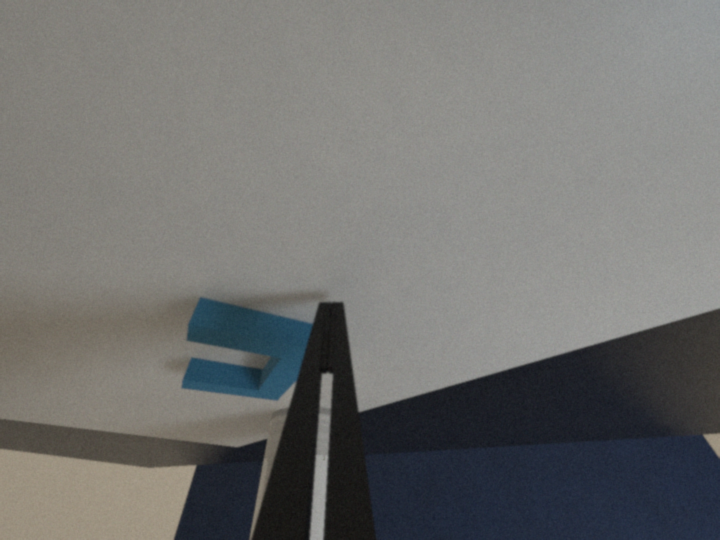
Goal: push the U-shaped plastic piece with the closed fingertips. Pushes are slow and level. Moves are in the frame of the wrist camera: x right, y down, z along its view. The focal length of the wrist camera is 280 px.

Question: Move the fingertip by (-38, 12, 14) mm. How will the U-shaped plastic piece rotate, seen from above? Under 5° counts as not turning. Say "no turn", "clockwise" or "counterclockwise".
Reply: counterclockwise

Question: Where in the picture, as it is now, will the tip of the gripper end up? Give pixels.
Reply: (246, 329)

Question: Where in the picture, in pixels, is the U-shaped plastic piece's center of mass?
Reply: (259, 362)

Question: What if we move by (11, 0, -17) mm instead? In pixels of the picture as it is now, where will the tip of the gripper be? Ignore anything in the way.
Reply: (362, 311)

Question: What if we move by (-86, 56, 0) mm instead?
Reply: (106, 450)

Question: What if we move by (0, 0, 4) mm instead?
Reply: (333, 303)
